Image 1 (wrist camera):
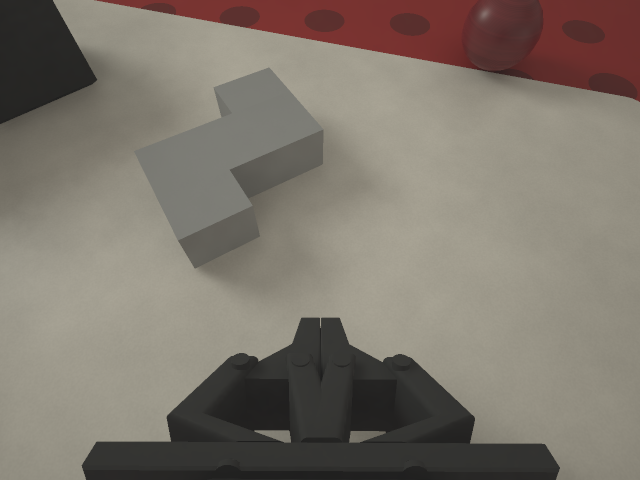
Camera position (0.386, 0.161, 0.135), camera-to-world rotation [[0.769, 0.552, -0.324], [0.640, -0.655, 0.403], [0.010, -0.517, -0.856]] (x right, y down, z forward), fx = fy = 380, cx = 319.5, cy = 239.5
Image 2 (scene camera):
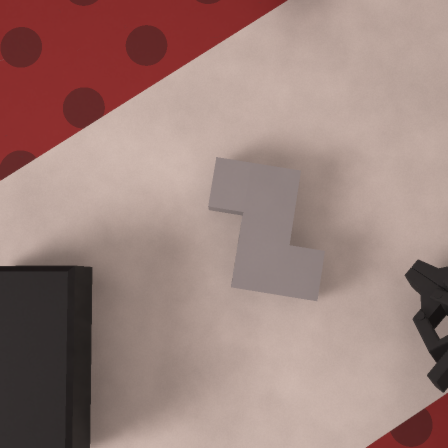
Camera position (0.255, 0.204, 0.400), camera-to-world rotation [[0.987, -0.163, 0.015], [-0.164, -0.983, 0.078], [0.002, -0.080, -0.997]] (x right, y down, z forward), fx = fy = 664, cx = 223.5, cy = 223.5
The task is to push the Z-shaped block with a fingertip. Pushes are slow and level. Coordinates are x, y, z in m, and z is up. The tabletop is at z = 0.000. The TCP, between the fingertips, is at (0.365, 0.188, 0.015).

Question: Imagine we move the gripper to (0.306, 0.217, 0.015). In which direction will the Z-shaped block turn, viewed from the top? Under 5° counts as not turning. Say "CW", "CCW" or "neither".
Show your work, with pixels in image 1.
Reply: The push goes from (320, 340) to (252, 192).
In image 1, it goes mostly up.
The center of mass is at (235, 158). Projected to the push's height, it's at (233, 151).
The push's line passes through the center of mass.
Pushing up, through the center of mass, slides it with almost no turn.
Answer: neither

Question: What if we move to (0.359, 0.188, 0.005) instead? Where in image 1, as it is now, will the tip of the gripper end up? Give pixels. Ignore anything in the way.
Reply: (305, 338)

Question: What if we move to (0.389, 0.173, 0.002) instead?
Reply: (347, 440)

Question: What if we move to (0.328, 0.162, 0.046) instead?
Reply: (141, 291)
